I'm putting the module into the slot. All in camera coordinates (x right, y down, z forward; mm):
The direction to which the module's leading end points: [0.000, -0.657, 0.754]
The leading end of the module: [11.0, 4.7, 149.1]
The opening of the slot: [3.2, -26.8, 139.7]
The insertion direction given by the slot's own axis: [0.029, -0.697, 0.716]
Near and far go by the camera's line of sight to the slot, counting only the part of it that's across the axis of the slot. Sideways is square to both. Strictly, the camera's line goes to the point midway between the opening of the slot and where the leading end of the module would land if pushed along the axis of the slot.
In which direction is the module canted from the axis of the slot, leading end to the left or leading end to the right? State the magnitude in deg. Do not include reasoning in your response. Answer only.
left, 2 degrees

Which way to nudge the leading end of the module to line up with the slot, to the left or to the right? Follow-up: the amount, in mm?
left, 7 mm

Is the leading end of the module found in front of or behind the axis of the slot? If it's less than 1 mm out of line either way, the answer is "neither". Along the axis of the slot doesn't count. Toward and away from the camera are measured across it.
behind

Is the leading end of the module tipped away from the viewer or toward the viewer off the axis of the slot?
away
